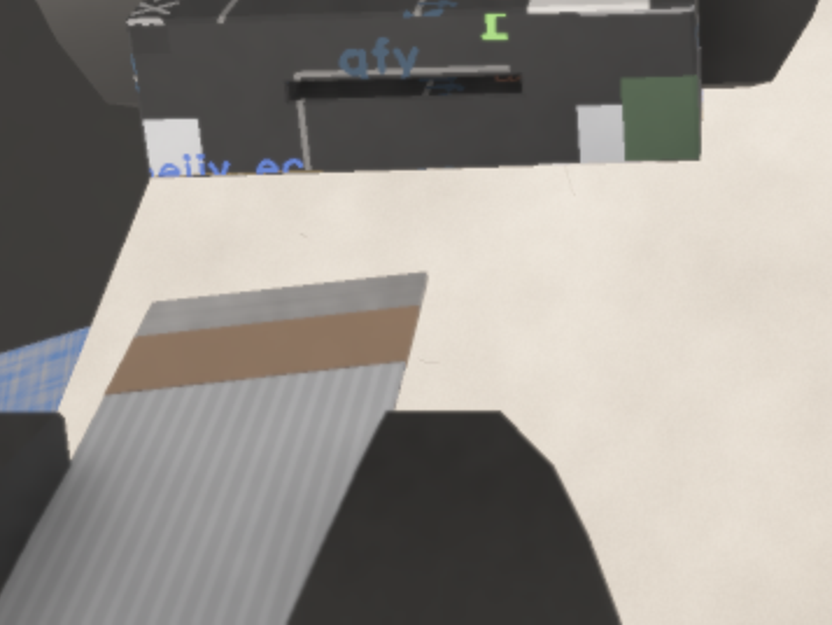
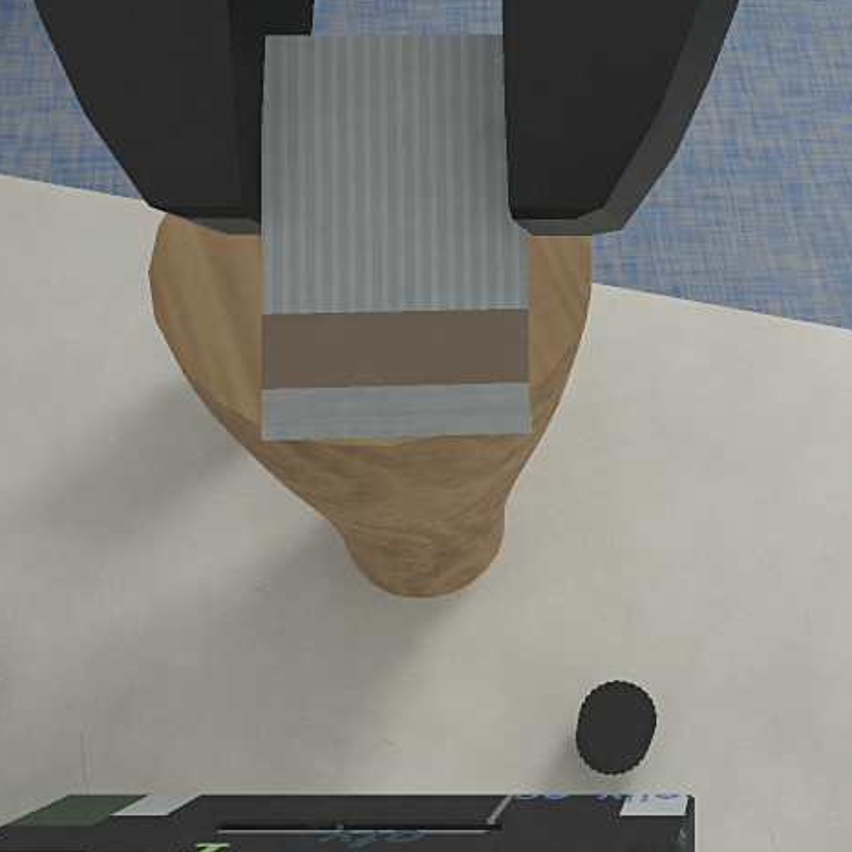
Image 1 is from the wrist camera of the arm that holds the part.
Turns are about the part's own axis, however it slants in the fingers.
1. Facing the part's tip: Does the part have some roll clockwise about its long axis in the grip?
yes
